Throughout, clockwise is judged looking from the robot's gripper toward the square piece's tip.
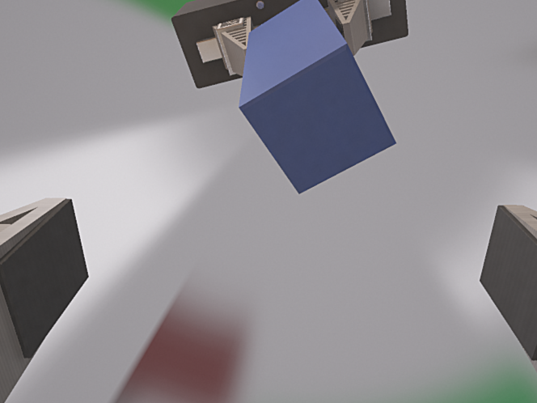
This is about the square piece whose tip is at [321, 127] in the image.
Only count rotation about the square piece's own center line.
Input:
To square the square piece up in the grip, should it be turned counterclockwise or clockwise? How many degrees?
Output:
17° counterclockwise
